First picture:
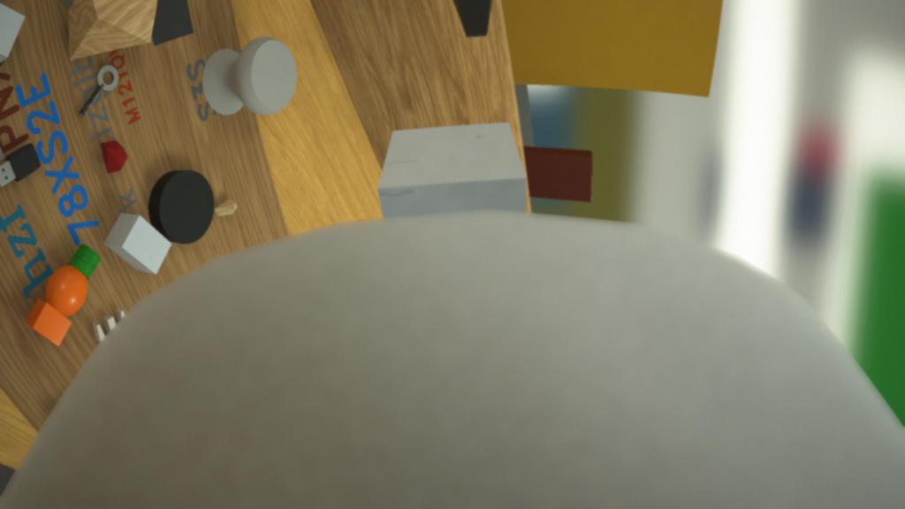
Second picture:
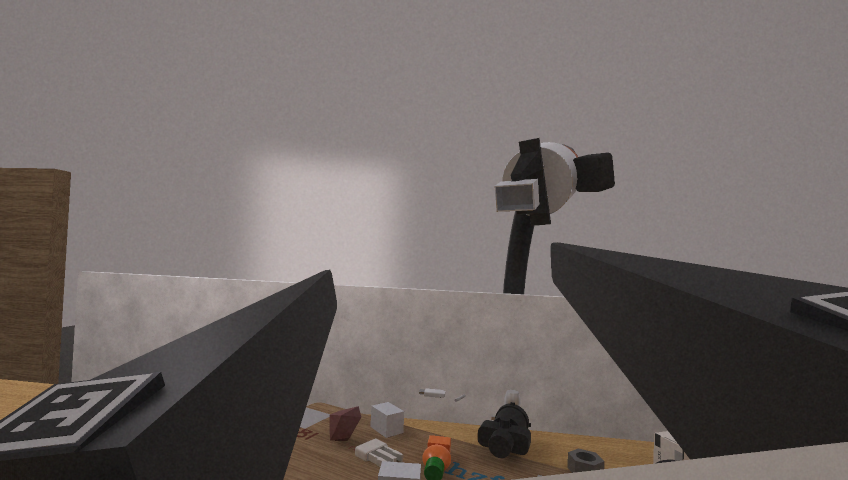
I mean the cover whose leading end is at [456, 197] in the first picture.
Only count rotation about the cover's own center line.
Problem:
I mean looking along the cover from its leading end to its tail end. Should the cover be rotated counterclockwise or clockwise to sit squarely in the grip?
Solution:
Counterclockwise
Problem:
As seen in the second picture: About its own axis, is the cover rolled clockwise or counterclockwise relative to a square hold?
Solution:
Clockwise
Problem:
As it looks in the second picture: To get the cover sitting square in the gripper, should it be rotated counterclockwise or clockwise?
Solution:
Counterclockwise
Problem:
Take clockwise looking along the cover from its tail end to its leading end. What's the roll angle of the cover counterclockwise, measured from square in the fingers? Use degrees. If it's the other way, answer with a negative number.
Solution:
5
